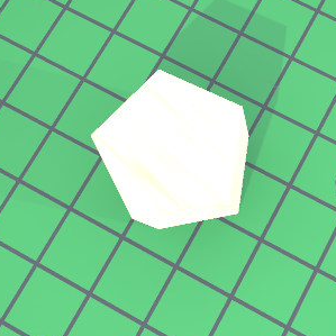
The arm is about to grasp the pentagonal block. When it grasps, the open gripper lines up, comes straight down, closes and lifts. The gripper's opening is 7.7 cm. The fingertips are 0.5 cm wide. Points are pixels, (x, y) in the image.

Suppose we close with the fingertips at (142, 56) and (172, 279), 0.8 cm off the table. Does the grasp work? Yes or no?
Yes
